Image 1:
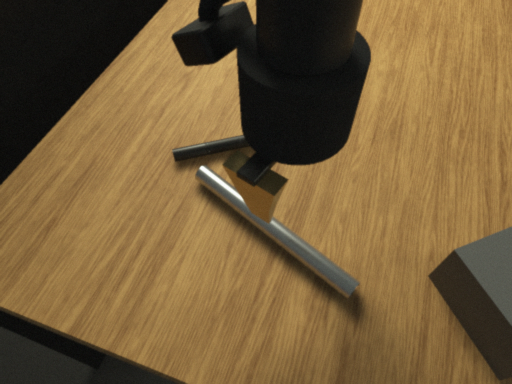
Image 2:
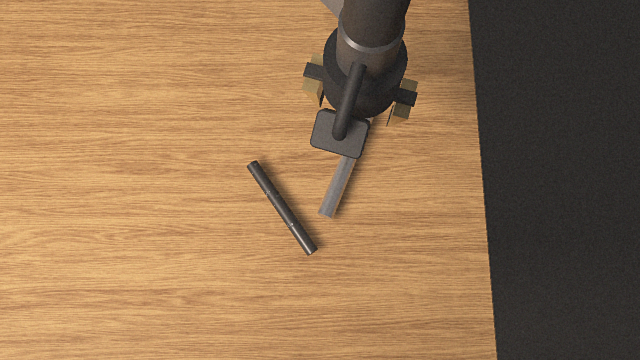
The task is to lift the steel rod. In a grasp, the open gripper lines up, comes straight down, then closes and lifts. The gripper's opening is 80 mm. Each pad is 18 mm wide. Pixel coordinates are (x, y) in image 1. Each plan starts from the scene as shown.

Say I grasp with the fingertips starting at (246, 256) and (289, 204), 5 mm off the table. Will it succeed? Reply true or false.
true

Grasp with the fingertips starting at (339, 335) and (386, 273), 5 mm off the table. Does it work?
No.

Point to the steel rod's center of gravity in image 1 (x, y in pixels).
(269, 225)
